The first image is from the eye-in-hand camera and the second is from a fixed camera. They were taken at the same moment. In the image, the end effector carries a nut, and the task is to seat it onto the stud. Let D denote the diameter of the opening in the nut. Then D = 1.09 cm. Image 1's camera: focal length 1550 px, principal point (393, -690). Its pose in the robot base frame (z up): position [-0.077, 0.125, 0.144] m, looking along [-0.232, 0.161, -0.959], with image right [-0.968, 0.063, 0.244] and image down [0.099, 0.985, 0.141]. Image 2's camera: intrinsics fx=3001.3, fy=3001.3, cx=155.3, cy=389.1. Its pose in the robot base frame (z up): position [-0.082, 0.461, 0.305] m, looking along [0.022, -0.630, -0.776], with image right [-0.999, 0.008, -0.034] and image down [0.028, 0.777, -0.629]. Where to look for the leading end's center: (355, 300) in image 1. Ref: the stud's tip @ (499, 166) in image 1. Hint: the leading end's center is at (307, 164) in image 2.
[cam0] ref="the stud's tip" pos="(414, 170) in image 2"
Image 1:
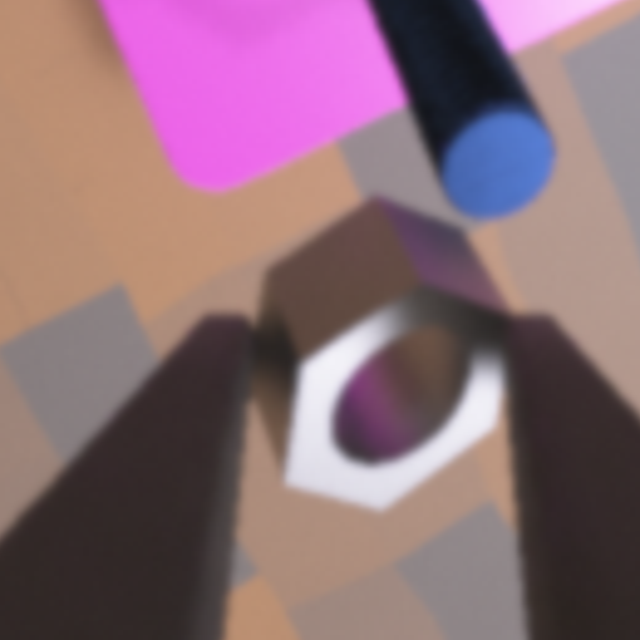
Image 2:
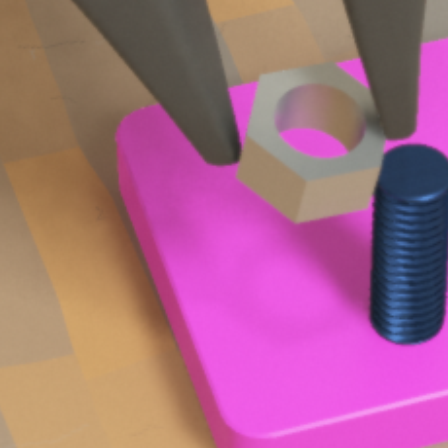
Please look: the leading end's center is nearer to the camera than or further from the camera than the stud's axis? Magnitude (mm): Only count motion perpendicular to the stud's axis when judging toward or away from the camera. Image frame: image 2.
4.6 mm nearer

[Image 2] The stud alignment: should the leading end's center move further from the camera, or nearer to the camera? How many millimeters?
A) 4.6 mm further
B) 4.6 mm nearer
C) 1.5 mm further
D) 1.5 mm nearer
A
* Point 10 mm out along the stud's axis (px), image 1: (541, 258)
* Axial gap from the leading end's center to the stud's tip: 5.4 mm

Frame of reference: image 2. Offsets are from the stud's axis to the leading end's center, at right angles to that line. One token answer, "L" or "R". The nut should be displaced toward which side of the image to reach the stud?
R

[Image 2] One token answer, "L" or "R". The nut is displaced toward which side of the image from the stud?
L
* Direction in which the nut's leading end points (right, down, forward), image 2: [-0.13, 0.54, 0.83]
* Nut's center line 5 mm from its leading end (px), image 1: (382, 355)

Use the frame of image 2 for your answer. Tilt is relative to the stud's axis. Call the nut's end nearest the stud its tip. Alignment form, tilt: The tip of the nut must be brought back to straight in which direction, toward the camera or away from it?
The tip must be brought back 5° toward the camera.

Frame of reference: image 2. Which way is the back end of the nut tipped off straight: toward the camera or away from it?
The back end is tipped toward the camera.
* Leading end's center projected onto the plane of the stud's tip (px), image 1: (340, 247)
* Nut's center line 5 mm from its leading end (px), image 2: (314, 138)
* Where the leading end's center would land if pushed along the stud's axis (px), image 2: (307, 195)

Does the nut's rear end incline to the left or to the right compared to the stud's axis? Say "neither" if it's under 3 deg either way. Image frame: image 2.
Right

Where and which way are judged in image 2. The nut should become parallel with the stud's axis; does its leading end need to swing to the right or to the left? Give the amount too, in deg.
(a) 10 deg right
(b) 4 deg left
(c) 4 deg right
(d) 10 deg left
a
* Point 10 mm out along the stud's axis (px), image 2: (417, 112)

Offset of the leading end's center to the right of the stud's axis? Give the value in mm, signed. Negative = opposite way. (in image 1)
-13.6

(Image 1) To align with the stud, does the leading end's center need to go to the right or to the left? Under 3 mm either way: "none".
Right

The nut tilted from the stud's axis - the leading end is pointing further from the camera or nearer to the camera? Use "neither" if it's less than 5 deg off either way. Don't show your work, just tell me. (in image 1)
Nearer

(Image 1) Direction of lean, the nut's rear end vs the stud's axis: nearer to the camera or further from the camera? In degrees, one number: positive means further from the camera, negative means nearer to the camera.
+8
